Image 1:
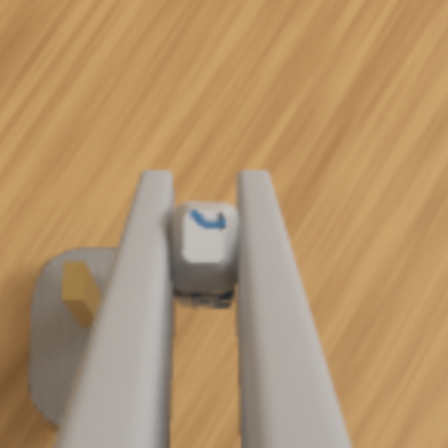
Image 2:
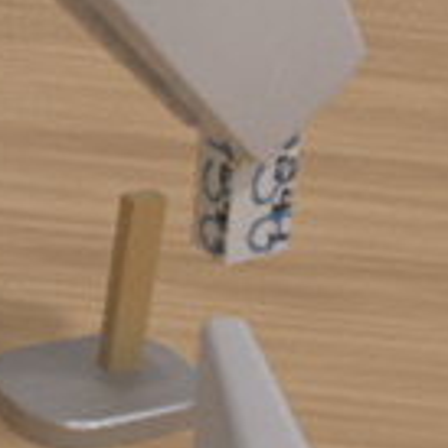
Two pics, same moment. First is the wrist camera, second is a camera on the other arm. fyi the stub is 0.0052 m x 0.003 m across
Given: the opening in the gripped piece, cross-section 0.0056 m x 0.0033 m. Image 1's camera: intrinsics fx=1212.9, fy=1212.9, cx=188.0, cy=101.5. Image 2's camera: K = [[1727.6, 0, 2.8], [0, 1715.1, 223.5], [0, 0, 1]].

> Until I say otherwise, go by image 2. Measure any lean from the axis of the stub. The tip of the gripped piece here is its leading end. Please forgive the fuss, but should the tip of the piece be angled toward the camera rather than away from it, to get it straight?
Yes

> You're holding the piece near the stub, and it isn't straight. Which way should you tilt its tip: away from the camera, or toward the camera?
toward

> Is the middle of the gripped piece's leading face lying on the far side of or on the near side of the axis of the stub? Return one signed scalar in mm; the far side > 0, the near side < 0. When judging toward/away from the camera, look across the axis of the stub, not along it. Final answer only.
-13.1

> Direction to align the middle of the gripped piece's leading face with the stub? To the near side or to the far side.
Far side

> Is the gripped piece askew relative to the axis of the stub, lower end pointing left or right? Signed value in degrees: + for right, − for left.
+5
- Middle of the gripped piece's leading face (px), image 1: x=206, y=272
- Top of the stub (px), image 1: x=73, y=279
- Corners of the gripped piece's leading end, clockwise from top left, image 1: x=180, y=237, x=233, y=238, x=231, y=309, x=178, y=307
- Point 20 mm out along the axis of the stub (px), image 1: x=55, y=248
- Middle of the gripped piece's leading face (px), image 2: x=238, y=246
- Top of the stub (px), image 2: x=144, y=195
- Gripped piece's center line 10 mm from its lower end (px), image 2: x=245, y=171
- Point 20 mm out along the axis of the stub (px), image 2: x=167, y=45
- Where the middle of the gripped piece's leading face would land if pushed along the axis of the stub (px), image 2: x=237, y=251
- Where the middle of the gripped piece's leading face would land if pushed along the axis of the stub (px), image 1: x=206, y=273

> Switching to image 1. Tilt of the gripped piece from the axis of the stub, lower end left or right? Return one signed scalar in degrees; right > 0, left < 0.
0
